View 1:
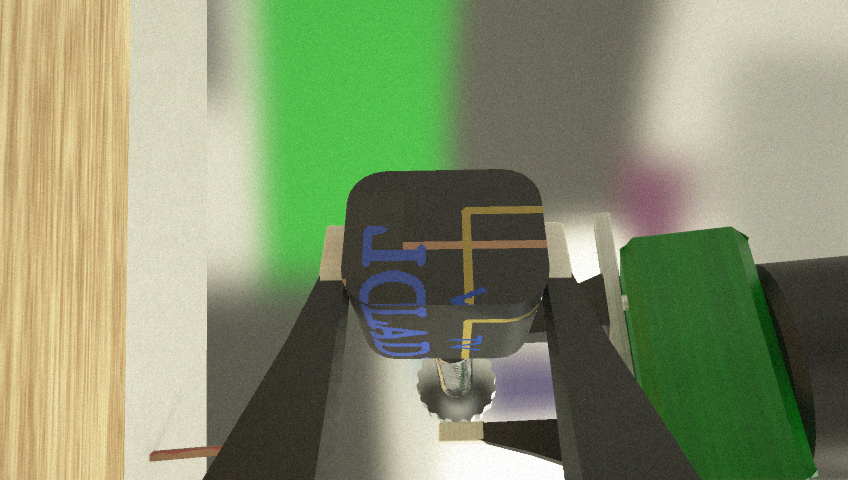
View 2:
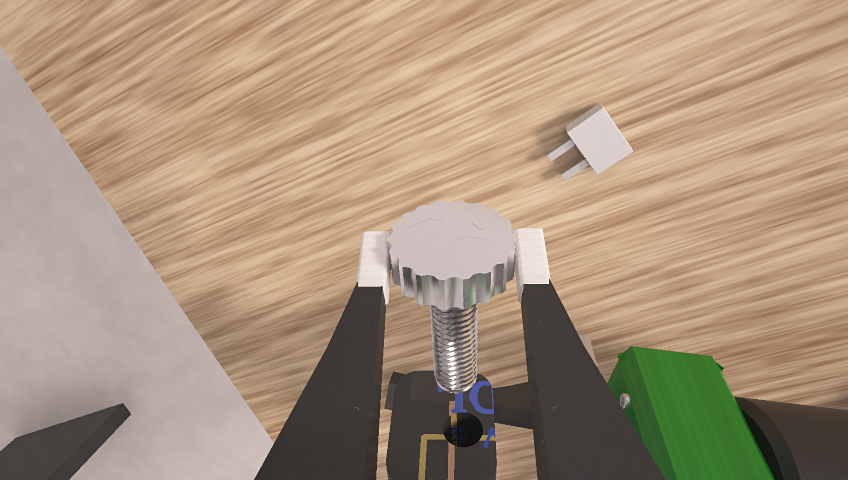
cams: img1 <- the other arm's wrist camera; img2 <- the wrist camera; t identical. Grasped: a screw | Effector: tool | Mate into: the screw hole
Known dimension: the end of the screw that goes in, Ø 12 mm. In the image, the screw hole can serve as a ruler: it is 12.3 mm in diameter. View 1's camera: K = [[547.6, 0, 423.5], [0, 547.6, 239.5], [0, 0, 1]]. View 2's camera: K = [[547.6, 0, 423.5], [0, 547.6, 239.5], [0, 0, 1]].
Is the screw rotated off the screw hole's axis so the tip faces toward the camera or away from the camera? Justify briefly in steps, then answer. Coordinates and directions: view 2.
If it were straight, the screw would be seen about 40° from end-on
It's seen about 38° from end-on
Its tail end leans 40 - 38 = 2° toward the camera, so its tip points away from the camera
So: Away
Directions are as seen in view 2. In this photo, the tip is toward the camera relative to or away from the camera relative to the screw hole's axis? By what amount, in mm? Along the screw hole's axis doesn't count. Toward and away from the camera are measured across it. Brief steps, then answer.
View 2: tip at (455, 376), screw hole at (462, 429)
View 1: tip at (452, 345), screw hole at (452, 321)
Let g be the gap along the axis, d the offset away from view 2's camera, and s the offset to the right in view 2
s ≈ -1.9 mm
In view 2 it looks 13.8 mm out along the axis: 0.57 g + 0.82 d + 0.01 s = 13.8
In view 1 it looks 0.0 mm across the axis (right is positive): -1.0 d + 0.03 s = 0.0
Solving: g = 24.3 mm, d = -0.1 mm
So: Toward, 0.1 mm
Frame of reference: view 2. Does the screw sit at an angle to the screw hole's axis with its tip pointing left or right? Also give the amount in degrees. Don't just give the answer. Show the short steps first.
Tip at (455, 376)
30 mm back along its center line: (453, 299)
If it were straight, that would be at (454, 296)
The difference has a component of 1.1 px left
At about 4.08 px/mm, that's 1.1 / 4.08 = 0.3 mm
Its tail end leans asin(0.3 / 30) = 1° that way, so its tip points right
So: Right, 1 degree
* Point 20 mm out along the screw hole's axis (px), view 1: (452, 346)
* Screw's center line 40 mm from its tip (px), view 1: (456, 380)
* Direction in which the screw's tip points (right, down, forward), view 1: [-0.08, -0.48, -0.87]
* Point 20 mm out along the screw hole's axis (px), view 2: (462, 386)
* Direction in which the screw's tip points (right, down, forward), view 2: [0.06, 0.78, 0.62]
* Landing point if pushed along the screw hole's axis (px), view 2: (456, 429)
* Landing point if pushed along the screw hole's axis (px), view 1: (453, 314)
